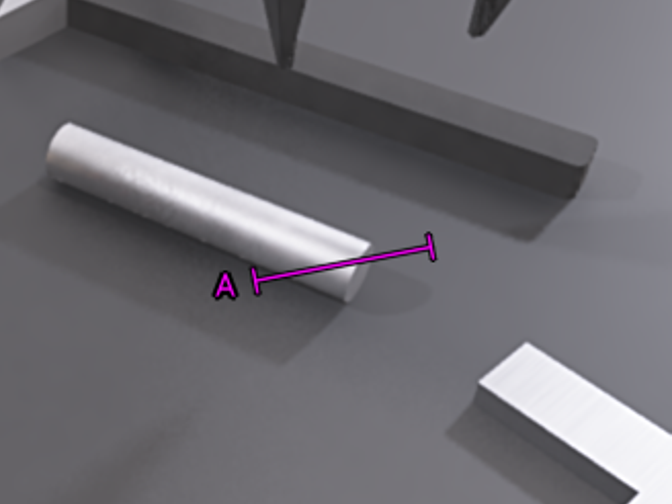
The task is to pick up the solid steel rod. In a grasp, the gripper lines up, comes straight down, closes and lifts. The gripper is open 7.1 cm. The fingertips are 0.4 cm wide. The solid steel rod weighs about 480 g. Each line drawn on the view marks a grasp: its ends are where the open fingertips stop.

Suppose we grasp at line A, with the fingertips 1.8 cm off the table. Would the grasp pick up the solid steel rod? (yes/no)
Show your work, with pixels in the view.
Open fingertips: [255, 280] and [430, 247]
Way in: clear.
The fingers overlap it by 0.6 cm from their tips.
They meet a corner or a slope.
That's too steep for friction to hold.
Answer: no
